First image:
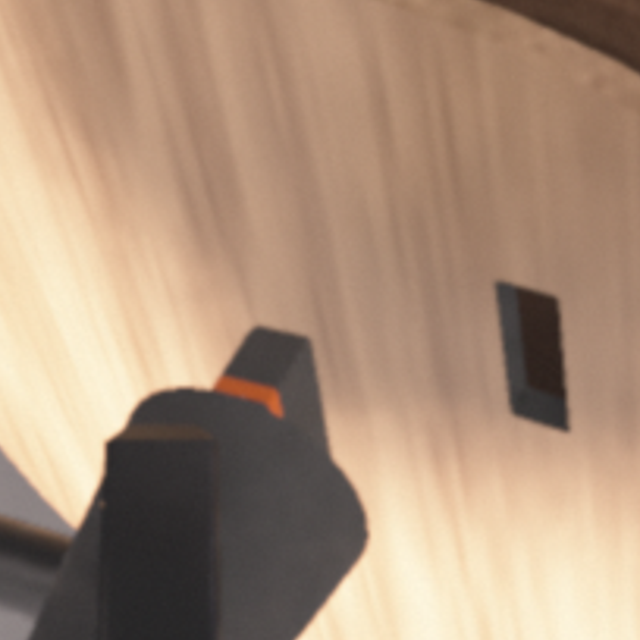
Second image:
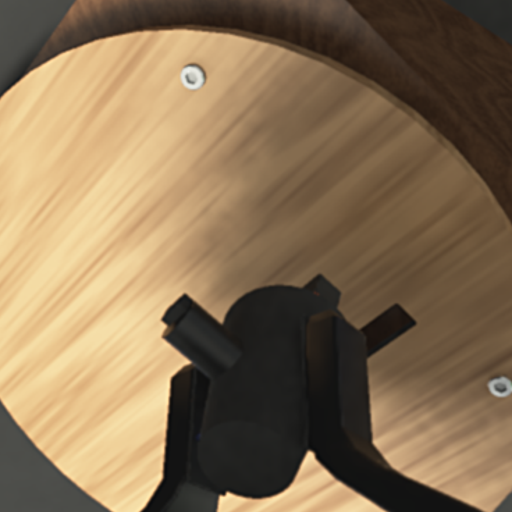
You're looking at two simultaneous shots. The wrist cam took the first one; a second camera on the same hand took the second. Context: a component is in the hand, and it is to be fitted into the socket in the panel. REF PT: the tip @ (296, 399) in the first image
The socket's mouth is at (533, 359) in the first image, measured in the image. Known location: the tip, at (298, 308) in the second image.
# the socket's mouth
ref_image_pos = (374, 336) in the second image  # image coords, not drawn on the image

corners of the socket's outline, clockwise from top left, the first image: (493, 278), (559, 296), (570, 434), (510, 415)
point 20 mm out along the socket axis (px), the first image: (422, 546)
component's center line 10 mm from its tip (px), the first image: (243, 488)
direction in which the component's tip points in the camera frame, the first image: [0.46, -0.65, 0.61]
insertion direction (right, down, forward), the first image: [0.53, -0.68, 0.51]
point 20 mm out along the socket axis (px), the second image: (346, 404)
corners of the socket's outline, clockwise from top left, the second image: (332, 348), (396, 302), (418, 323), (352, 368)
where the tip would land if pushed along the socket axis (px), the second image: (317, 274)
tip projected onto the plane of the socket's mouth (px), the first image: (363, 300)

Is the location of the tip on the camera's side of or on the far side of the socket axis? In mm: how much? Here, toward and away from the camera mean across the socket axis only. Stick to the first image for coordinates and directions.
far side, 6 mm

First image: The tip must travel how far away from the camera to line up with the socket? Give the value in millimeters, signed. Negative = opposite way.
-6

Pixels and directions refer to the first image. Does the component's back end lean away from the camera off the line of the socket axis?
no

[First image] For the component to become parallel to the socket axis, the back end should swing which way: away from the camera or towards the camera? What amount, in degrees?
away, 6 degrees

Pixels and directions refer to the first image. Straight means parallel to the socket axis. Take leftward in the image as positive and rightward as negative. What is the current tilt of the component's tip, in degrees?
3°

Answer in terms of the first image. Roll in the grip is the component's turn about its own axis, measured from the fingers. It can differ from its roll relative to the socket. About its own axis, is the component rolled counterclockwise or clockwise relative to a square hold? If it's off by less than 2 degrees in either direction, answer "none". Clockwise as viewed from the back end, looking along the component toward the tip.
counterclockwise
